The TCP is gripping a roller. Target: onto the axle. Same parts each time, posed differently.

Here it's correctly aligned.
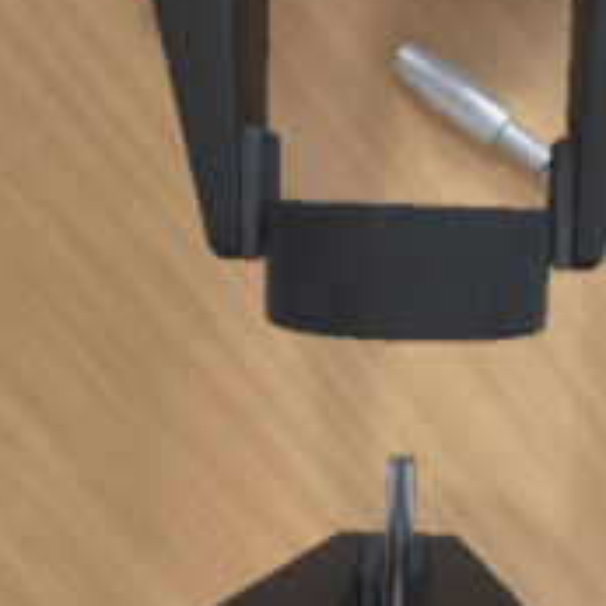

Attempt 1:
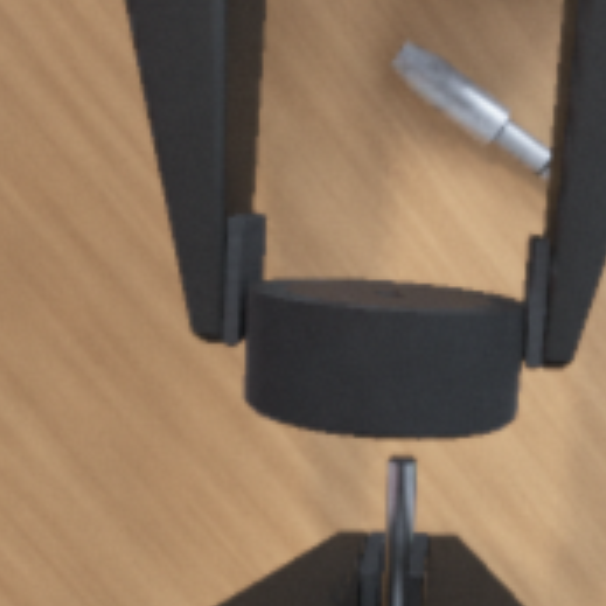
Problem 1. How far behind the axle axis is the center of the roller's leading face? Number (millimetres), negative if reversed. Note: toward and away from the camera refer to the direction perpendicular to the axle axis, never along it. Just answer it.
3.0
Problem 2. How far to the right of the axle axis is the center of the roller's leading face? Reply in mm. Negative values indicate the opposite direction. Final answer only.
-3.0
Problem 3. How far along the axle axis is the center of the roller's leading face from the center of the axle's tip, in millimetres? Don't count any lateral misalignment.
5.6 mm

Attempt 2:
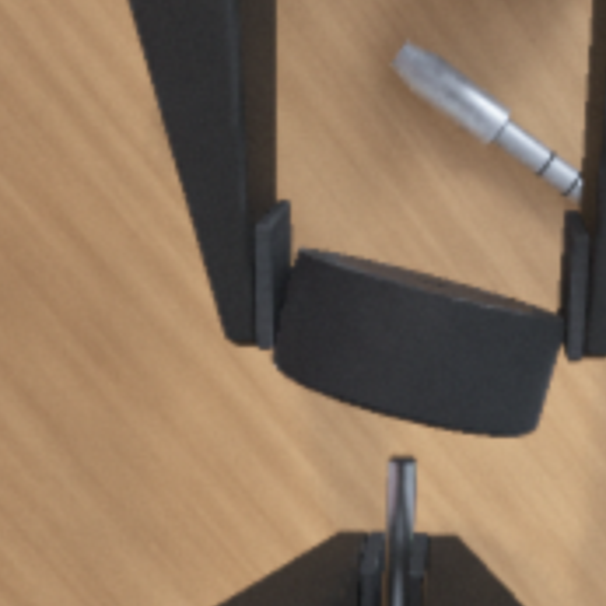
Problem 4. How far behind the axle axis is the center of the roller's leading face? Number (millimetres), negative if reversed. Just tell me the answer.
2.1
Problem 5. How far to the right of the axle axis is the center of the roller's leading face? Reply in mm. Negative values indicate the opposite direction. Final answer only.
0.0
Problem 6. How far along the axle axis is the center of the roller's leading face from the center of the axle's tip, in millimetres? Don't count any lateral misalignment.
7.5 mm

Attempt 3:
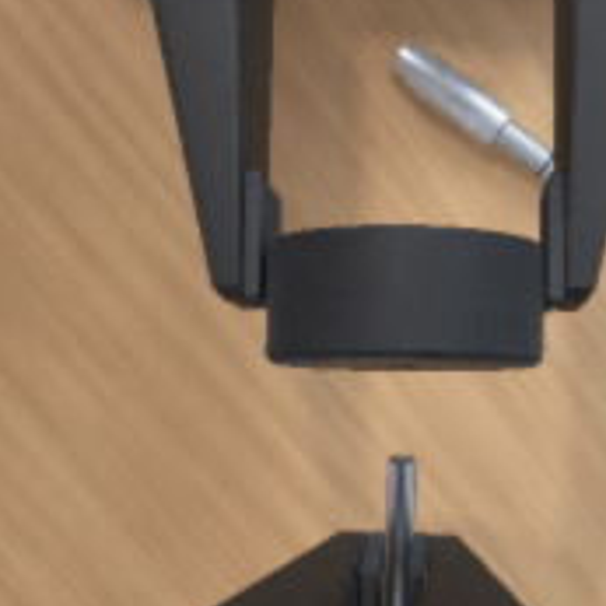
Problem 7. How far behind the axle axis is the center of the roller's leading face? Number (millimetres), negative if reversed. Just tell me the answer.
1.3
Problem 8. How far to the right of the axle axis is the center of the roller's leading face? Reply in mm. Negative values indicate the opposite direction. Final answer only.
0.0
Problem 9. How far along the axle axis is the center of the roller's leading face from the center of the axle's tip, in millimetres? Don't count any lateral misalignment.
11.7 mm

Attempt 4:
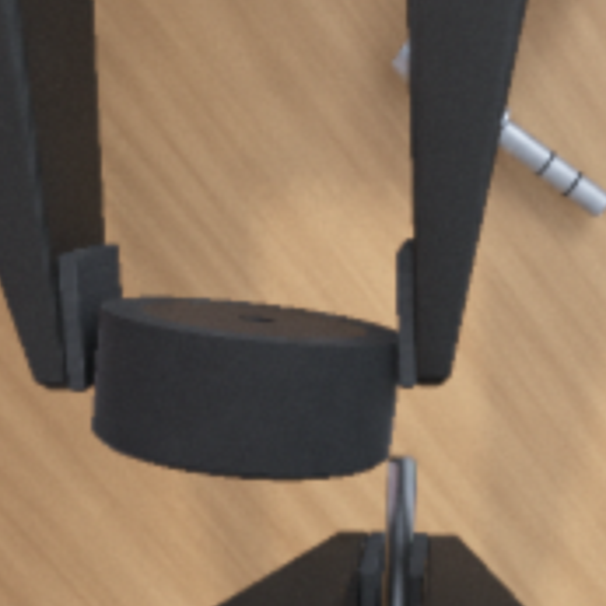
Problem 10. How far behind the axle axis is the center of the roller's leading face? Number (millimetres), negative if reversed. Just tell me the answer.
-6.8
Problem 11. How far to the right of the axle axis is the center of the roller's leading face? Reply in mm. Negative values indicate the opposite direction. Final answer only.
-20.1
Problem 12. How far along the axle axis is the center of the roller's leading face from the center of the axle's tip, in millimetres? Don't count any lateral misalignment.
2.9 mm

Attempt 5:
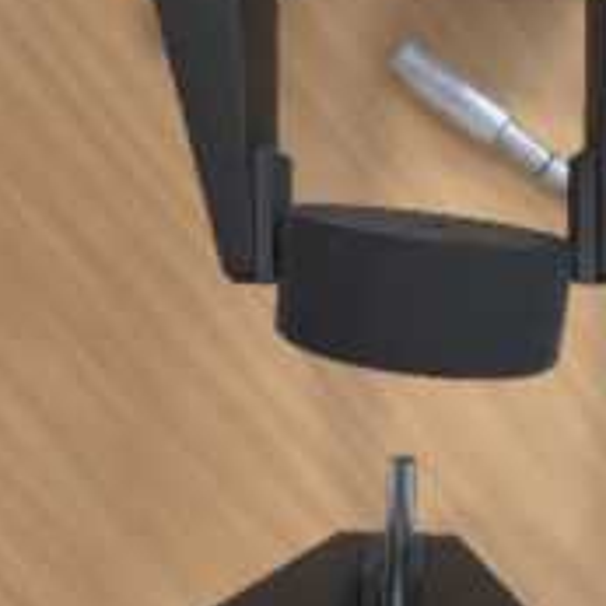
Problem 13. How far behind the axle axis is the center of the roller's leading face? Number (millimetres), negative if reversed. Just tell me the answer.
-2.8
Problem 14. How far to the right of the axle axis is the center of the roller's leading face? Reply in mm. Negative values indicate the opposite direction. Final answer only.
1.4
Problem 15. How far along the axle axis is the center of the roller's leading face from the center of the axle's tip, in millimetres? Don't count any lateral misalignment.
14.9 mm

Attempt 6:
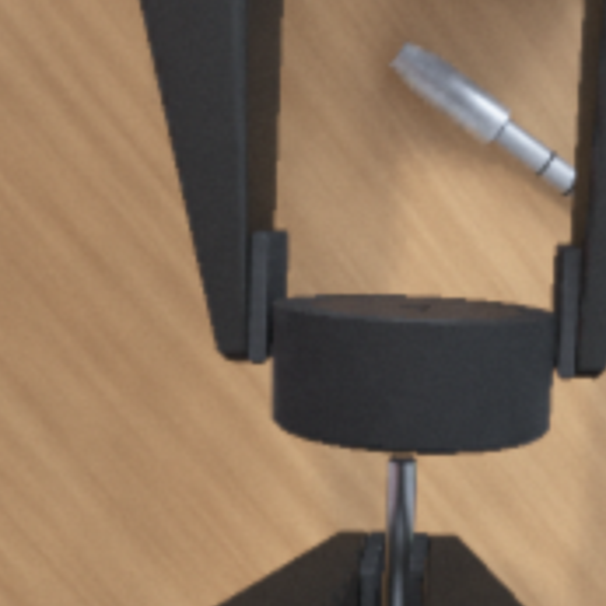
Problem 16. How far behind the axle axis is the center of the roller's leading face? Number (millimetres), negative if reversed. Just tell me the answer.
-0.4
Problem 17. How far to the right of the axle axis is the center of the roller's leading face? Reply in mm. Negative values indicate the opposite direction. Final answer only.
1.0
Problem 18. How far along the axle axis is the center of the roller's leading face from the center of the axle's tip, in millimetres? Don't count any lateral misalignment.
4.2 mm

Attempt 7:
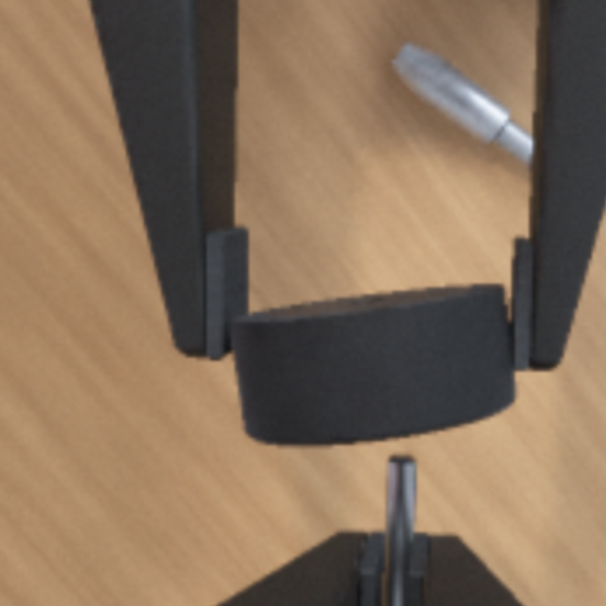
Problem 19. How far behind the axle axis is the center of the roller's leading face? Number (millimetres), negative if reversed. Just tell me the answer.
2.3
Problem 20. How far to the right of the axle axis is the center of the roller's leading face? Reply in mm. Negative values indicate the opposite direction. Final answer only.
-2.8
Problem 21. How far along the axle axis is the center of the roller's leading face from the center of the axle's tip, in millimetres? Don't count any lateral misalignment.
4.6 mm
